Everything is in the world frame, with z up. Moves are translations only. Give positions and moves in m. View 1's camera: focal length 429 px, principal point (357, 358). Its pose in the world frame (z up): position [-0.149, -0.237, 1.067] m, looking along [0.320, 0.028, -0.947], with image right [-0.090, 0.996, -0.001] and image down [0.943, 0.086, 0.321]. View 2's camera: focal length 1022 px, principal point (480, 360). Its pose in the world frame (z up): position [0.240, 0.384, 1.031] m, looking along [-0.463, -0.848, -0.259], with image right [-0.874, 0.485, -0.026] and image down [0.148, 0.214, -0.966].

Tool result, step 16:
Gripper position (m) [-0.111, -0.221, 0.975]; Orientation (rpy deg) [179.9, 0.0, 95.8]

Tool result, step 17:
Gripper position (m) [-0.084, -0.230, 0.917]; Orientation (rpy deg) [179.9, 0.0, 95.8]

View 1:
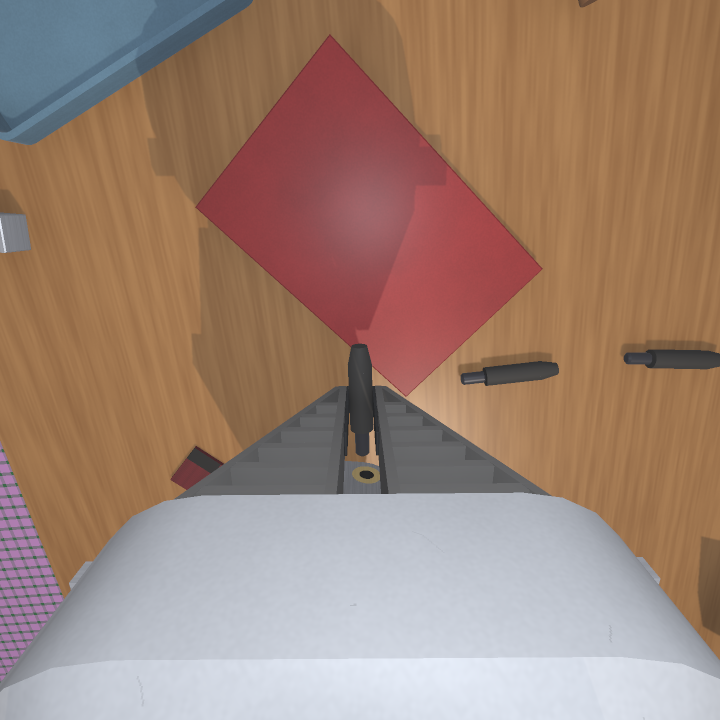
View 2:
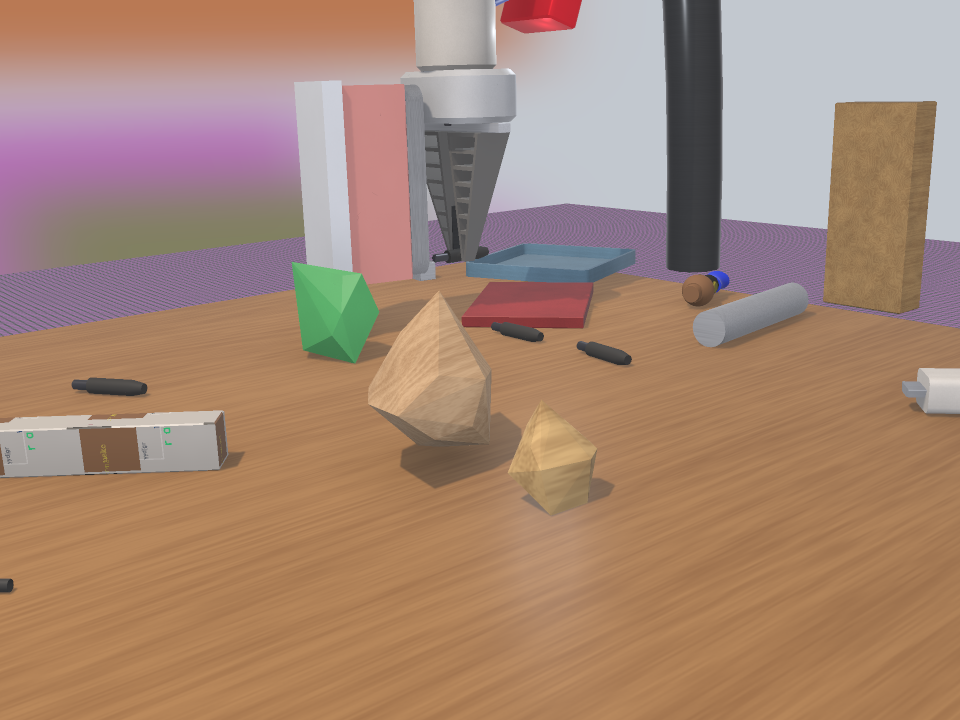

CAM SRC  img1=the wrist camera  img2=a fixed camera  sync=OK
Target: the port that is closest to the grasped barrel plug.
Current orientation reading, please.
[179.9, 0.0, 95.8]
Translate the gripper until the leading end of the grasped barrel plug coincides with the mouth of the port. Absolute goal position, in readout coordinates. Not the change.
[-0.075, -0.228, 0.917]
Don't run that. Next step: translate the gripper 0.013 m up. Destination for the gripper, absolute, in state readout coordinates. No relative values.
[-0.084, -0.230, 0.930]
